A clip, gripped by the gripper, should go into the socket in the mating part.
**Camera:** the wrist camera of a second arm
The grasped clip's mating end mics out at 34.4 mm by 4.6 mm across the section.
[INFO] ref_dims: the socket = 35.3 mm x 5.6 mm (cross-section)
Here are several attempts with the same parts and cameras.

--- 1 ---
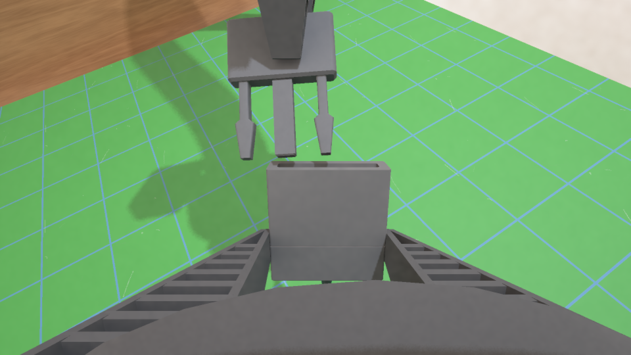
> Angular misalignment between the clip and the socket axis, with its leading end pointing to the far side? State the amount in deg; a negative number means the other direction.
-24

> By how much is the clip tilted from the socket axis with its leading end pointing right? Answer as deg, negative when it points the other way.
+2

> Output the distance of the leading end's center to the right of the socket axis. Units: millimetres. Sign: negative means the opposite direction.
-14.5

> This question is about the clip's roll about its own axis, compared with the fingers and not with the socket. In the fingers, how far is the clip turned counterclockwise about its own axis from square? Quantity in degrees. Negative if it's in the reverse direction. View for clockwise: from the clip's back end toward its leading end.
+1

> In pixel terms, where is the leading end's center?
(286, 156)

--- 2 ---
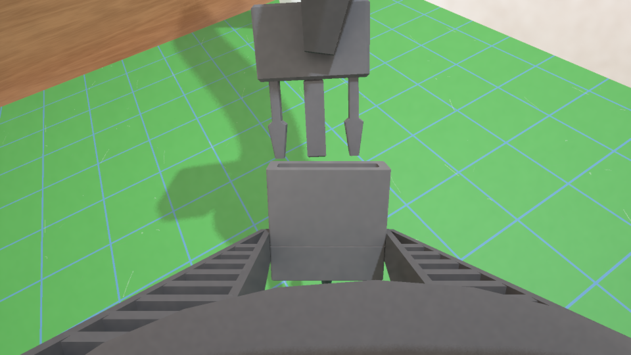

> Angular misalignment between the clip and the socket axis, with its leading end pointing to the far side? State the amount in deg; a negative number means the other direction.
0

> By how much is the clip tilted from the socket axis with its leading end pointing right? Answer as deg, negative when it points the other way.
+3

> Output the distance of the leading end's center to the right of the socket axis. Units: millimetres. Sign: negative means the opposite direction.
-4.0

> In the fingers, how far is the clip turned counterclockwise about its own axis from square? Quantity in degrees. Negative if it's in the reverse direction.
0

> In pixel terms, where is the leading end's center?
(317, 155)

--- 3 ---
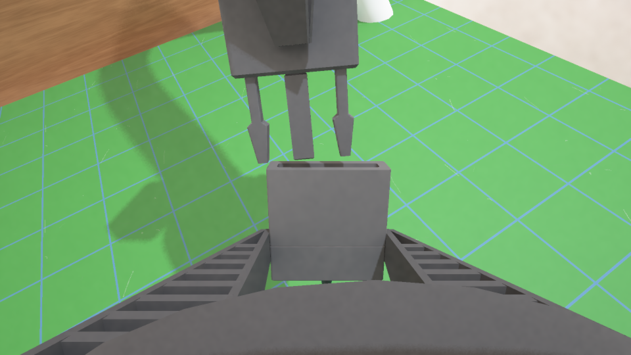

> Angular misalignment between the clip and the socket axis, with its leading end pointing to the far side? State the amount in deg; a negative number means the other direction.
+4

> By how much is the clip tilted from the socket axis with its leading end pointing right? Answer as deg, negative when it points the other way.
+5

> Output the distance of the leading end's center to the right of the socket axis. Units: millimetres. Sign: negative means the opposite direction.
-8.2

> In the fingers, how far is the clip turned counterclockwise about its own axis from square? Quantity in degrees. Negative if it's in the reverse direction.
+17

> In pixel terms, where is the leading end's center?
(304, 157)

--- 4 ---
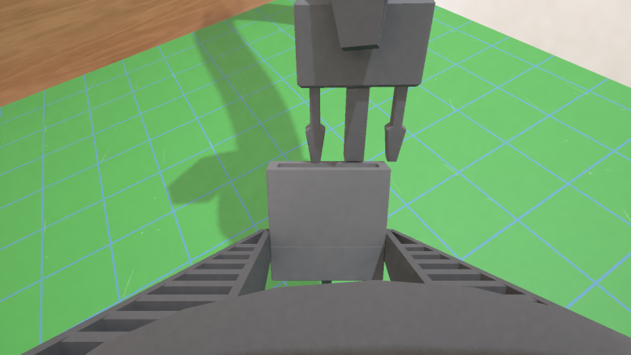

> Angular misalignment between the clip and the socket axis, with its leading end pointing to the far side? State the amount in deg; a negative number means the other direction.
+17

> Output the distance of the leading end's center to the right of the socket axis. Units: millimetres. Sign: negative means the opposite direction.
+9.0

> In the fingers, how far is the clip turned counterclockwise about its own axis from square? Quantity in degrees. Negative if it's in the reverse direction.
+21

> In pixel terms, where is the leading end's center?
(353, 159)

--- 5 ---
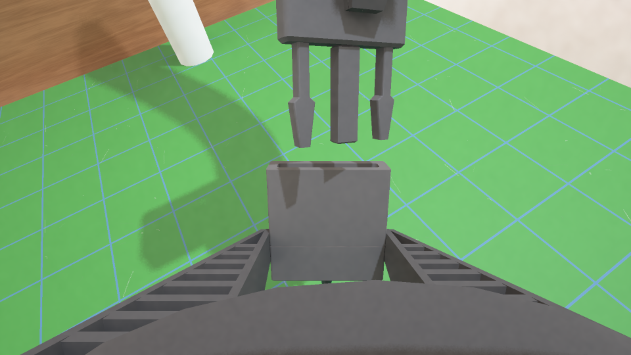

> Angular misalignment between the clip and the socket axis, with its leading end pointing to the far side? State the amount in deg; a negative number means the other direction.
-1

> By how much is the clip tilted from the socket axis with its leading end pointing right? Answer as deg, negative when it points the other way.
+1

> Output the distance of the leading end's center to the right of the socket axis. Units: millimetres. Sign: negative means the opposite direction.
+5.0

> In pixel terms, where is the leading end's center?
(343, 142)

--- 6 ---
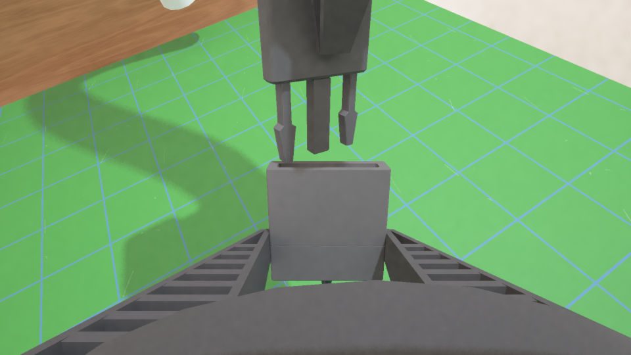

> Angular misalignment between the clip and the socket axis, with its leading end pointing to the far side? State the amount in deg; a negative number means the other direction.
+12

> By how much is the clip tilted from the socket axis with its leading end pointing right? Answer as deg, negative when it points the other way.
0

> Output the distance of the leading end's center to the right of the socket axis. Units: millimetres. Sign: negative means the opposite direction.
-3.6

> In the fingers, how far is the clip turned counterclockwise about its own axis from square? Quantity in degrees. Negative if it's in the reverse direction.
+10

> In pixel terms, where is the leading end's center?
(318, 151)
